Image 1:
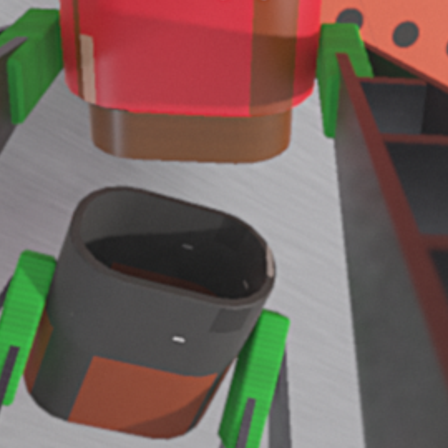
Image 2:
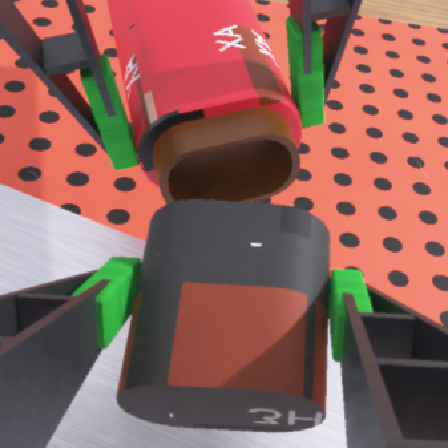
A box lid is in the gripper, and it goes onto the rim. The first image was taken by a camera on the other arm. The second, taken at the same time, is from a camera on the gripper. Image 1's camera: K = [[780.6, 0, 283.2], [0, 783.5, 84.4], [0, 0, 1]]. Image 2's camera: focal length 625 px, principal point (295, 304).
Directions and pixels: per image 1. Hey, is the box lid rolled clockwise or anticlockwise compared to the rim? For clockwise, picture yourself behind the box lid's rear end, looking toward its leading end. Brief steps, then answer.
Across its leading end, its midline runs from (72, 215) to (276, 269)
Matched to the rim, that would run from (73, 211) to (276, 273)
So it's rolled about 4° clockwise
So: clockwise
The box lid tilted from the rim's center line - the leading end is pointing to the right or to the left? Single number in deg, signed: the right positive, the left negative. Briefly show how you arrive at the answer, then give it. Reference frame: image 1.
Leading end at (177, 243)
30 mm back along its center line: (125, 362)
If it were straight, that would be at (178, 385)
The difference has a component of 53.5 px to the left
At about 5.82 px/mm, that's 53.5 / 5.82 = 9.2 mm
Its rear end leans asin(9.2 / 30) = 18° that way, so its leading end points to the right
So: 18
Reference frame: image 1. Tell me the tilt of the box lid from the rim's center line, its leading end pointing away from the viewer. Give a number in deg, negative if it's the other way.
-8
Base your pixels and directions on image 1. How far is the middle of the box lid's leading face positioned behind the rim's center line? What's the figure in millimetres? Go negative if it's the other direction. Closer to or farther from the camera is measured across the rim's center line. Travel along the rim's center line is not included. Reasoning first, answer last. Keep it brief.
Image 1: leading end at (177, 243), rim at (192, 131)
Image 2: leading end at (240, 235), rim at (231, 176)
Let g be the gap along the axis, d the offset away from image 1's camera, and s the offset to the right in image 1
s ≈ -2.2 mm
In image 1 it looks 17.3 mm out along the axis: 0.88 g - 0.48 d - 0.01 s = 17.3
In image 2 it looks 10.9 mm out along the axis: 0.69 g + 0.71 d + 0.15 s = 10.9
Solving: g = 18.5 mm, d = -2.1 mm
So: -2.1
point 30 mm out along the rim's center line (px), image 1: (191, 291)
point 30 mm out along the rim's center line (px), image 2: (267, 288)
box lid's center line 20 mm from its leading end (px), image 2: (230, 332)
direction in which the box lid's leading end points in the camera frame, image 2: [0.05, -0.88, 0.47]
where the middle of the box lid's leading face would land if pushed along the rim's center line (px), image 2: (220, 169)
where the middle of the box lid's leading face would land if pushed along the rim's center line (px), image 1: (177, 139)
